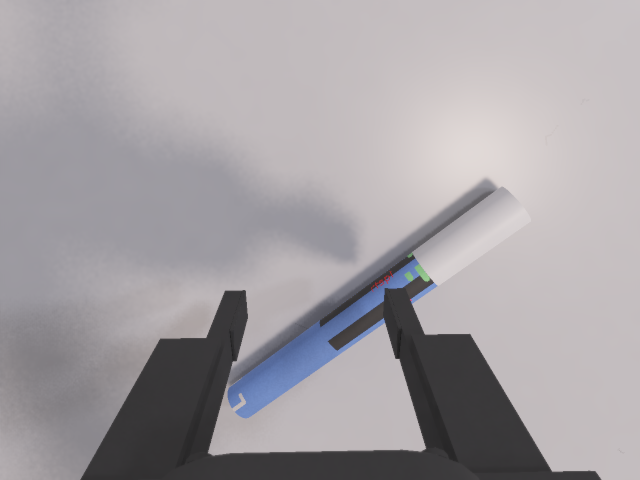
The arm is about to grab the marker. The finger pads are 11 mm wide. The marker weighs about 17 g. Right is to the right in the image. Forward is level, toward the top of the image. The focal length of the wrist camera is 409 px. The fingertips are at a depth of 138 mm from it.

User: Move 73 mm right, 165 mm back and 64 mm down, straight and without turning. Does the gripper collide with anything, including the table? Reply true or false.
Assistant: true

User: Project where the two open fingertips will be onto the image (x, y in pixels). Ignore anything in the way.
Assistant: (393, 472) and (465, 471)

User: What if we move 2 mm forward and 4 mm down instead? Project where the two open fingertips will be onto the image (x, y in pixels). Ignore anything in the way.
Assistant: (248, 292) and (382, 290)
